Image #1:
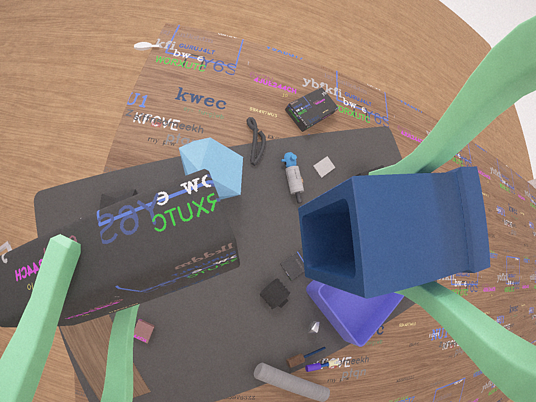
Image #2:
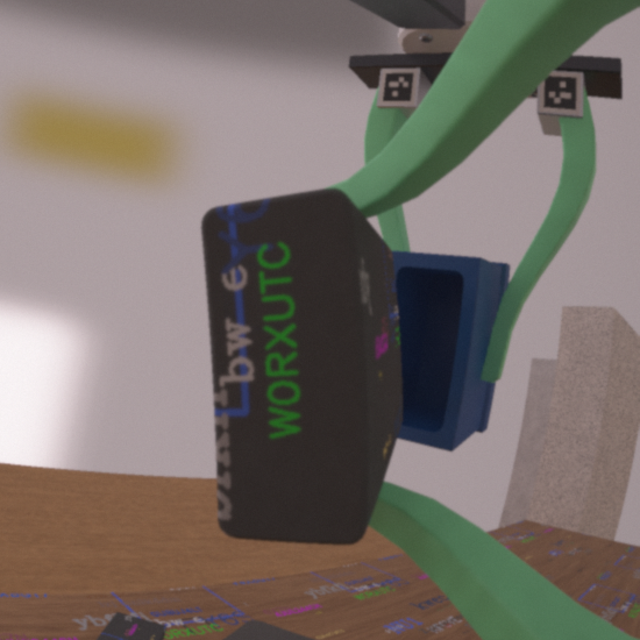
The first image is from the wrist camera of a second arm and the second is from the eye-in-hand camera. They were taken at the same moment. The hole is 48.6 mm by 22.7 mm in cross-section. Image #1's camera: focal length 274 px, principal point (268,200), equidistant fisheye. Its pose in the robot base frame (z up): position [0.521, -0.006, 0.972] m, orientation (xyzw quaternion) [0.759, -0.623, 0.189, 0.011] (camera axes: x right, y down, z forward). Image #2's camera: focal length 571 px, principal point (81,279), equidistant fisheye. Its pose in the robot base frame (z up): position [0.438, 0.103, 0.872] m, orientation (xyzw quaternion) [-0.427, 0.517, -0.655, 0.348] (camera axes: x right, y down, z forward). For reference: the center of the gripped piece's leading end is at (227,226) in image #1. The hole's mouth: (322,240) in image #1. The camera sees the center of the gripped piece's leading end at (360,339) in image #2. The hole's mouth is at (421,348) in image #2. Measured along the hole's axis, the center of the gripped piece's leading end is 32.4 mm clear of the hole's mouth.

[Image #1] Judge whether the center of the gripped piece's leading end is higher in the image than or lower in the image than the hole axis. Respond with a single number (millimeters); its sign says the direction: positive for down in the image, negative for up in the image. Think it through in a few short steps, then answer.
Leading end at (227,226), hole at (322,240)
Gap along the axis ≈ 32.4 mm
Pushed straight in, it lands at (323,218)
Its miss has a component of 22.2 px up in the image
Scale that way ≈ 2.89 px/mm
Offset = 22.2 / 2.89 = 7.7 mm
Answer: -7.7
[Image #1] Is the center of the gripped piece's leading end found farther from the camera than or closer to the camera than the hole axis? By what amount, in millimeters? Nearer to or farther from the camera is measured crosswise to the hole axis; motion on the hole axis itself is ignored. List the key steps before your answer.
Image #1: leading end at (227,226), hole at (322,240)
Image #2: leading end at (360,339), hole at (421,348)
Let g be the gap along the axis, d the offset away from image #1's camera, and s the offset downward in image #1
s ≈ -7.7 mm
In image #1 it looks 29.5 mm out along the axis: 0.94 g + 0.33 d + 0.01 s = 29.5
In image #2 it looks -5.2 mm across the axis (down is positive): 0.94 d + 0.33 s = -5.2
Solving: g = 32.5 mm, d = -2.8 mm
Answer: 2.8 mm closer
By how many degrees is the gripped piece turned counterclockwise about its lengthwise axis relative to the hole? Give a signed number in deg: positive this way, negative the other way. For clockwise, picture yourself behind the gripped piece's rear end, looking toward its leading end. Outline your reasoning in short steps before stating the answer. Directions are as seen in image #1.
Across its leading end, its midline runs from (216,200) to (238,255)
Matched to the hole, that would run from (216,198) to (238,255)
So it's rolled about 12° counterclockwise
Answer: +12
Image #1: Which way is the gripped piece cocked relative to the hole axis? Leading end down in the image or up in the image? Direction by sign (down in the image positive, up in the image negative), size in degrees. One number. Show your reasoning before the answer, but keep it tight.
Leading end at (227,226)
50 mm back along its center line: (93,277)
If it were straight, that would be at (86,235)
The difference has a component of 42.0 px down in the image
At about 2.93 px/mm, that's 42.0 / 2.93 = 14.3 mm
Its rear end leans asin(14.3 / 50) = 17° that way, so its leading end points up in the image
Answer: -17
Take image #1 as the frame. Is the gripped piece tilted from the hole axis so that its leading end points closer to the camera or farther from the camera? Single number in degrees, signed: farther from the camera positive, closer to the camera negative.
+1
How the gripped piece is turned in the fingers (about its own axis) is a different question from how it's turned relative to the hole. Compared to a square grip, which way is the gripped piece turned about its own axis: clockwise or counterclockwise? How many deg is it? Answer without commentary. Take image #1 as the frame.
0°
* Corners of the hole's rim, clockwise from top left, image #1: (301,216), (347,196), (356,280), (306,268)
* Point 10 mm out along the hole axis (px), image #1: (295,244)
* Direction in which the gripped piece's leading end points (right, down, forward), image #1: [0.91, -0.35, 0.21]
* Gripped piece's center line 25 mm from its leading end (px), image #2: (346,346)
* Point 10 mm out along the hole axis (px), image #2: (411,350)
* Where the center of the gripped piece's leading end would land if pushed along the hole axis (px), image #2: (400,335)
